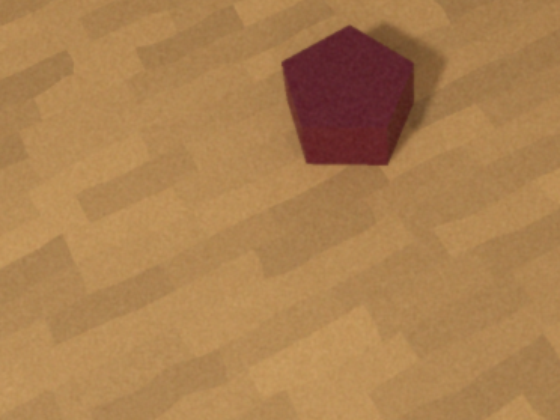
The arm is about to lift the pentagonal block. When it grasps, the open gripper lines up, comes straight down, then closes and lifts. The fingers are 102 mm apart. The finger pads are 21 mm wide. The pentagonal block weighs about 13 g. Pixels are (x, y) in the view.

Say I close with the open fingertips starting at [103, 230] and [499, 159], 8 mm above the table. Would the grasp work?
No
